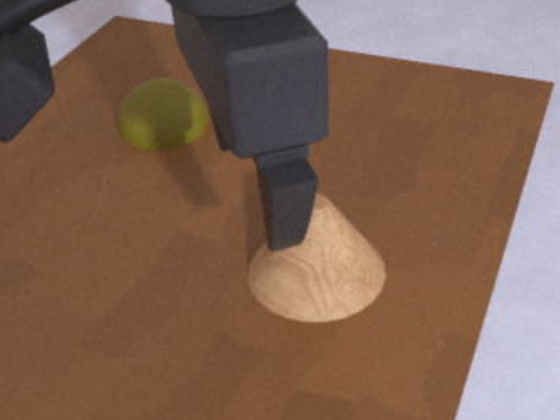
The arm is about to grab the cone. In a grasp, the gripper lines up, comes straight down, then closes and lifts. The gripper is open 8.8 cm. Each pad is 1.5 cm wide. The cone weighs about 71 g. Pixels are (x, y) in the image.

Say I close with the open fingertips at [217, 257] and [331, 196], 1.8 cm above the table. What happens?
A finger catches its edge, and pushes it aside.
